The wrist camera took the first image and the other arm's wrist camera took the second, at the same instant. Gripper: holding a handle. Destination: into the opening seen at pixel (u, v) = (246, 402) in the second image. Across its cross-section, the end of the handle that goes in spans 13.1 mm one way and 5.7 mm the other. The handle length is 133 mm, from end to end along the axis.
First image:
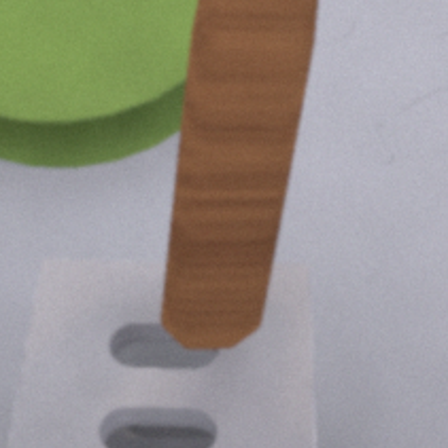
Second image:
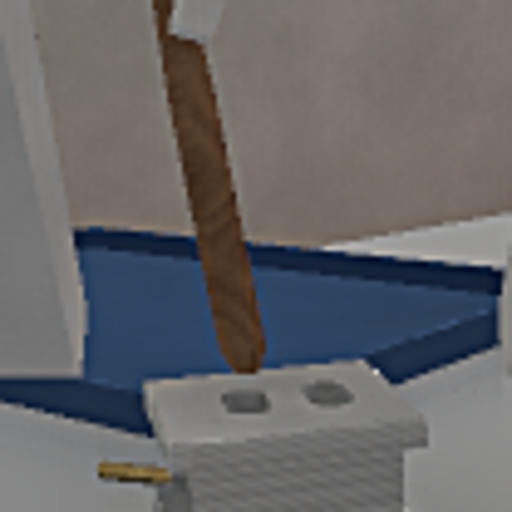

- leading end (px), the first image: [208, 339]
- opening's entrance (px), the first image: [164, 345]
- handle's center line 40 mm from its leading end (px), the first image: [244, 94]
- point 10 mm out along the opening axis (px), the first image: [159, 301]
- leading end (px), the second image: [247, 371]
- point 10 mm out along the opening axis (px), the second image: [242, 343]
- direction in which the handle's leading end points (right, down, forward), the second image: [0.19, 0.98, 0.10]
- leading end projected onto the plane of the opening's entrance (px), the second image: [248, 391]
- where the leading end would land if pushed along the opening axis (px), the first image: [209, 354]
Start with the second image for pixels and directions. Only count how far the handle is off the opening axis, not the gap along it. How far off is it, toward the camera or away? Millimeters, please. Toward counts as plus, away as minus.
-6.2 mm
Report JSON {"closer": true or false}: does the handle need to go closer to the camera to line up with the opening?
{"closer": true}
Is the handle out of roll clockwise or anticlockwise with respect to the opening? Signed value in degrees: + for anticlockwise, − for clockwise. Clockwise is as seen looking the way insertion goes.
9.8
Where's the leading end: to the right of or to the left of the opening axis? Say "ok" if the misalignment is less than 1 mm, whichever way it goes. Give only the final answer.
ok
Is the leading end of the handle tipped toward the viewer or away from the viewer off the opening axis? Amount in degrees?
toward, 6.4°
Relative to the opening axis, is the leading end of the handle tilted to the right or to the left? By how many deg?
right, 8.1°
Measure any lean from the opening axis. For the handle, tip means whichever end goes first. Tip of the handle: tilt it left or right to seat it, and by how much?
Left by 8.1°
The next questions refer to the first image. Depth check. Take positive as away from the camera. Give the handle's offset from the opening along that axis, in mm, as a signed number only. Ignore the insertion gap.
-2.2
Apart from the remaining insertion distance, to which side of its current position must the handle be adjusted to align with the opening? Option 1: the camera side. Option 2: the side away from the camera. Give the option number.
2
